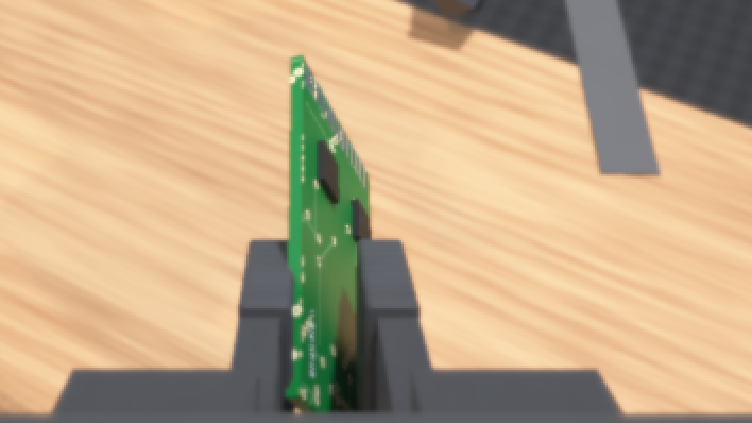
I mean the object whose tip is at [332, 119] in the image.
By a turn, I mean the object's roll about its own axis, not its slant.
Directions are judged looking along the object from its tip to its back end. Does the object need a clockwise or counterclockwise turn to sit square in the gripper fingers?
counterclockwise

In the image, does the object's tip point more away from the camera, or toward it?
away

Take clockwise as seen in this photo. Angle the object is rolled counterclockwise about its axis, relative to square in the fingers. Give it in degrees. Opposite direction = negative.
19

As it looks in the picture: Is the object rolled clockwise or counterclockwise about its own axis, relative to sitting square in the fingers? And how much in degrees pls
counterclockwise, 19°

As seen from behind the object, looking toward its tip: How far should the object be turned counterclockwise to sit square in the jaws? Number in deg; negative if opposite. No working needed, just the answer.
-19
